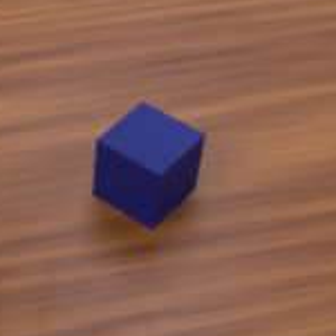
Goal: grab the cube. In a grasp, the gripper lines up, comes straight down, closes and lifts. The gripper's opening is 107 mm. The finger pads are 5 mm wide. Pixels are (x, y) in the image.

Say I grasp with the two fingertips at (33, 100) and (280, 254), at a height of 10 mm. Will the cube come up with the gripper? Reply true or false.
true
